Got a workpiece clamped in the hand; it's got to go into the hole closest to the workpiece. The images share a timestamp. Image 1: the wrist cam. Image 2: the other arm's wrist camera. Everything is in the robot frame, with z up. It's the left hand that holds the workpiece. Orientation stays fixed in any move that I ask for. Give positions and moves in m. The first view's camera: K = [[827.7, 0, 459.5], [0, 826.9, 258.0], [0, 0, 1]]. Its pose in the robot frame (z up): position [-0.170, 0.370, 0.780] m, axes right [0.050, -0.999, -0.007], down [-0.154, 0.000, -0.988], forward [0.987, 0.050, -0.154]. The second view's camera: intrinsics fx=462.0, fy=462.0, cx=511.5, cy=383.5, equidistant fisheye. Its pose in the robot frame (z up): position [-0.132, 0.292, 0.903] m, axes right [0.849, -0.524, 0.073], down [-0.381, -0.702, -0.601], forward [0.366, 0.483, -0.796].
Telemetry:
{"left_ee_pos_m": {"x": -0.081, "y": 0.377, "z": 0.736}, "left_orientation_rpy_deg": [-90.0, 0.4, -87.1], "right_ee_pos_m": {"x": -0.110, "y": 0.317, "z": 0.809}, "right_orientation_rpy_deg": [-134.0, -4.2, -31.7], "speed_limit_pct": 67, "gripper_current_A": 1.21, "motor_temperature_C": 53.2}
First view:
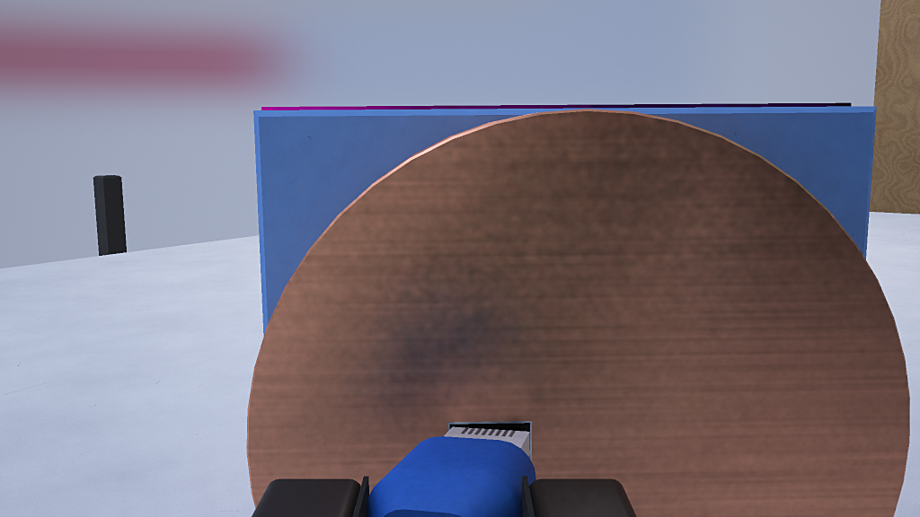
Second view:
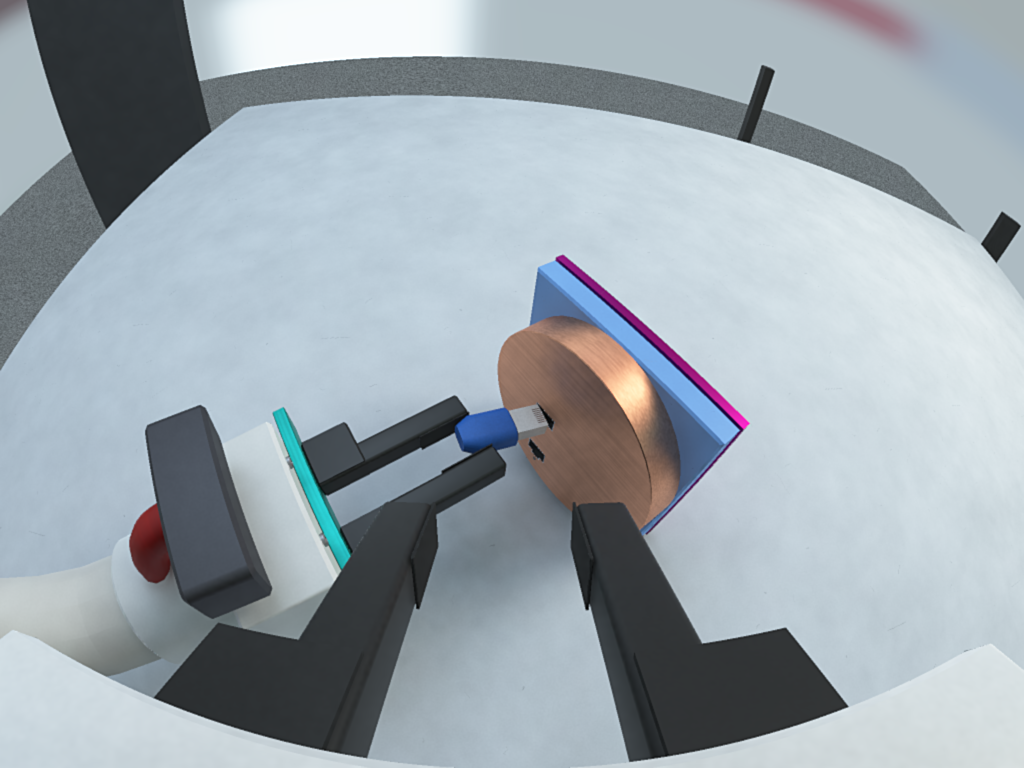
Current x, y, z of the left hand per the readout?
{"x": -0.081, "y": 0.377, "z": 0.736}
